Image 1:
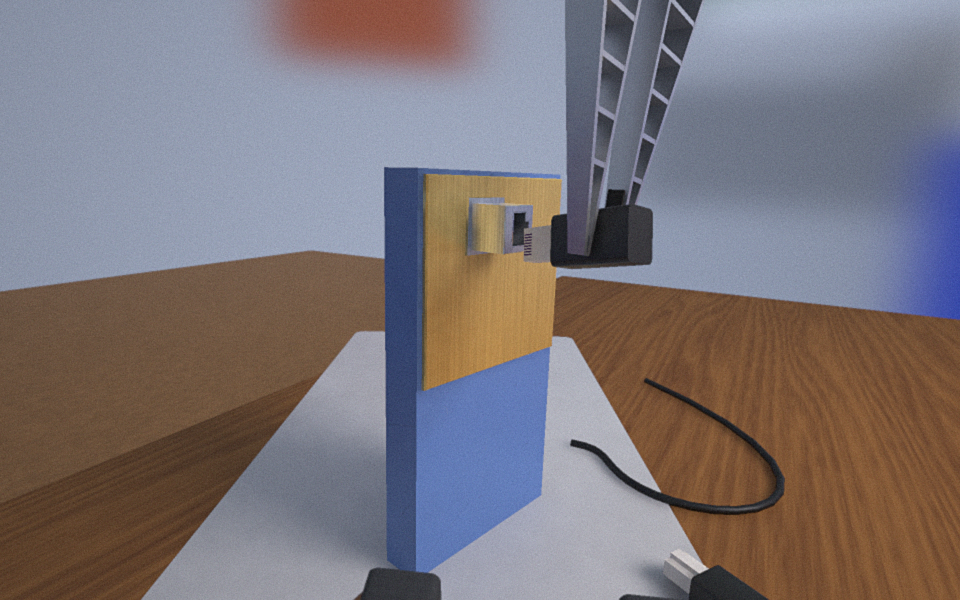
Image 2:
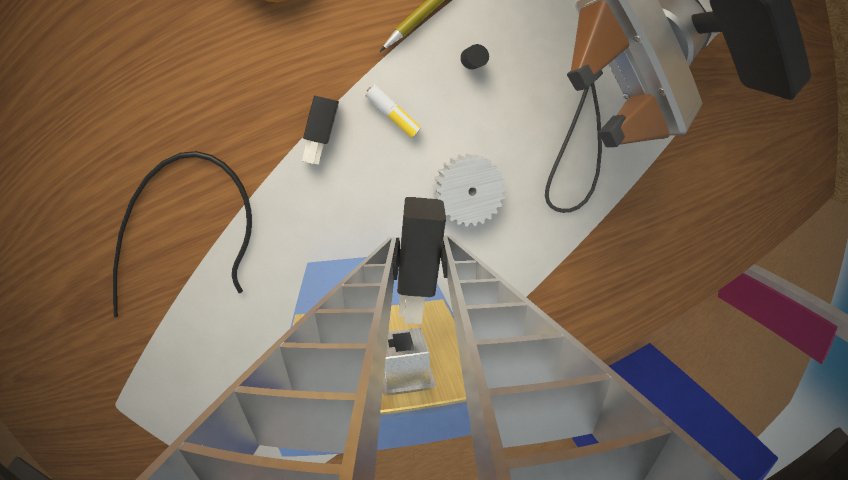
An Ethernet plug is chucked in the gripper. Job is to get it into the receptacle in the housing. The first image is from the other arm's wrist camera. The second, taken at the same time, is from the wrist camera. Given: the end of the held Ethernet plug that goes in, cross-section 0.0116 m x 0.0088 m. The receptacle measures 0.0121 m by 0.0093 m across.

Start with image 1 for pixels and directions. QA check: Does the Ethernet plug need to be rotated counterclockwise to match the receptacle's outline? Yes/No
Yes
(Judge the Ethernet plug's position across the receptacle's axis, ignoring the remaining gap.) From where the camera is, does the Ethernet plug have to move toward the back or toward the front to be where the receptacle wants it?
back
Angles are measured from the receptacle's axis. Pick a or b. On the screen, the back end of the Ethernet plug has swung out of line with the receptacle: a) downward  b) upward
b
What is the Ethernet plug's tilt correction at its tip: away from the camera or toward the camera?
The tip needs 7° toward the camera.
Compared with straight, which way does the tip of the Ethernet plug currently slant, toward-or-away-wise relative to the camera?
Away from the camera
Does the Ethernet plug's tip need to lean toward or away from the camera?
It needs to lean toward the camera.
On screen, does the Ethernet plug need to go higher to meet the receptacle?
Yes
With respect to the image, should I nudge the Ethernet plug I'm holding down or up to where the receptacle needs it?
up
